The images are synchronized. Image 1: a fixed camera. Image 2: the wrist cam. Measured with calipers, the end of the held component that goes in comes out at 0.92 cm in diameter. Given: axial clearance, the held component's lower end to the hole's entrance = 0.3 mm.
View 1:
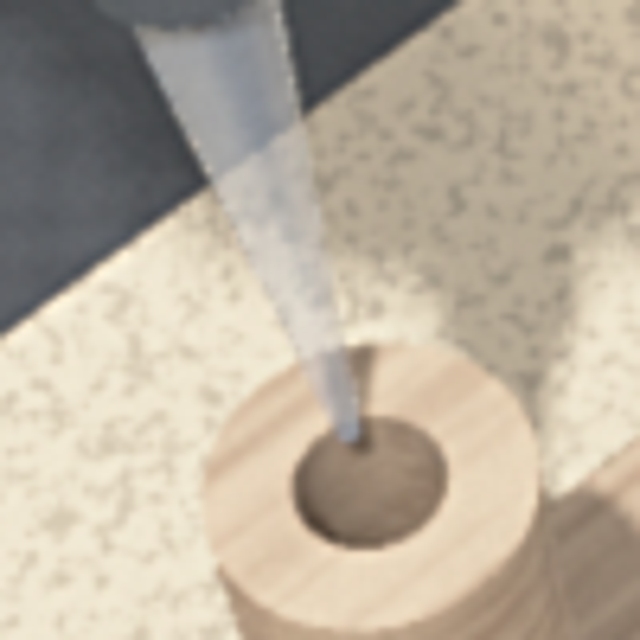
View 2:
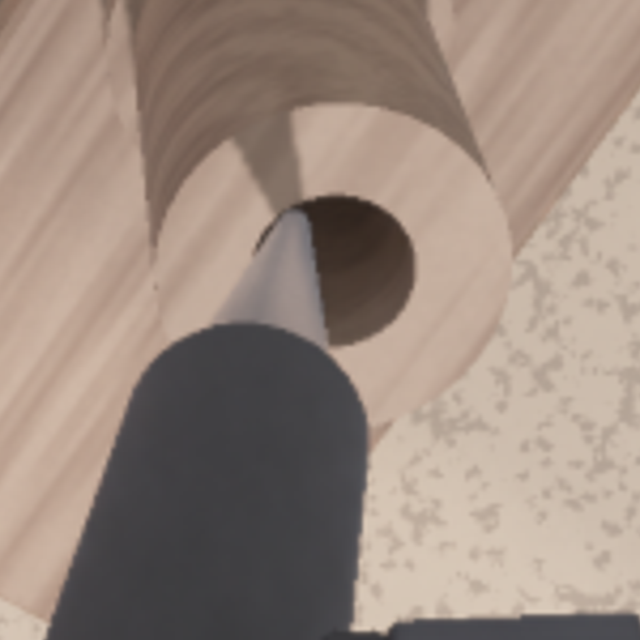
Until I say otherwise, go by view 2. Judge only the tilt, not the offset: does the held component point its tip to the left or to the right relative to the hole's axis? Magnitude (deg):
right, 6 deg

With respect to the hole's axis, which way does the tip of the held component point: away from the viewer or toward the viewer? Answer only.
away

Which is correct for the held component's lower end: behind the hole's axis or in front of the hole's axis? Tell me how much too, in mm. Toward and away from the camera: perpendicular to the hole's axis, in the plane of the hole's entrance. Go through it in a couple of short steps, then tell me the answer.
View 2: tip at [294, 224], hole at [333, 272]
View 1: tip at [349, 430], hole at [370, 482]
Let g be the gap along the axis, d the offset away from view 2's camera, and s the offset to the right in view 2
s ≈ -1.7 mm
In view 2 it looks -3.4 mm out along the axis: 0.41 g + 0.91 d + 0.01 s = -3.4
In view 1 it looks 3.7 mm out along the axis: 0.56 g - 0.79 d - 0.25 s = 3.7
Solving: g = 0.4 mm, d = -3.9 mm
Answer: in front, 3.9 mm
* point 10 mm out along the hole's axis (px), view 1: [348, 397]
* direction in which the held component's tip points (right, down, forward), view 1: [0.19, 0.68, 0.70]
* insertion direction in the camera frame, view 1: [0.10, 0.56, 0.82]
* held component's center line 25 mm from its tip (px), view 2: [267, 344]
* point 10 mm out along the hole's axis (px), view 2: [349, 340]
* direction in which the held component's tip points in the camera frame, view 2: [0.14, -0.28, 0.95]
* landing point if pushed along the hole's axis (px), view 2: [293, 222]
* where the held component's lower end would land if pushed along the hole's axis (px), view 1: [349, 433]

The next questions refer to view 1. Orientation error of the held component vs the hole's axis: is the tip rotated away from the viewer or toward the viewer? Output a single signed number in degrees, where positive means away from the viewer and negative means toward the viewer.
-11

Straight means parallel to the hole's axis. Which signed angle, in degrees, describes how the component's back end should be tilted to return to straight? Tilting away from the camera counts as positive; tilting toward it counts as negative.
-11°
